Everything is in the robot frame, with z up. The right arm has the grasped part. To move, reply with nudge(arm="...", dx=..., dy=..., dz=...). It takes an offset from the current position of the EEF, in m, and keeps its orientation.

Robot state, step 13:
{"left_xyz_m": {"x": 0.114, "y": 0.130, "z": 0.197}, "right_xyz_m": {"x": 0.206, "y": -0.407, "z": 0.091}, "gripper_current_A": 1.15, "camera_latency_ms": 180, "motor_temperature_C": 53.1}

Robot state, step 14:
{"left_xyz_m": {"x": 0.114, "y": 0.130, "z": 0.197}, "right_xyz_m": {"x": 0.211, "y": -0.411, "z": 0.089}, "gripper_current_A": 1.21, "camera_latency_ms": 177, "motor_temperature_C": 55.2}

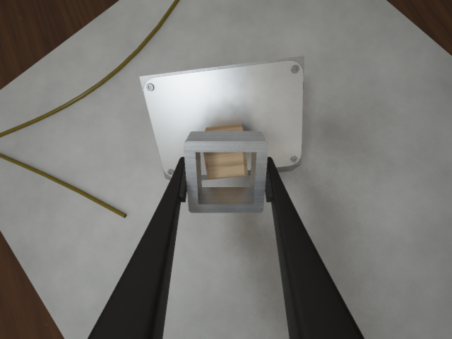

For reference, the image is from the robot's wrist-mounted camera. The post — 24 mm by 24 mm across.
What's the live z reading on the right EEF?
0.089
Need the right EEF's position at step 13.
{"x": 0.206, "y": -0.407, "z": 0.091}
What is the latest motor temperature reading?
55.2 C
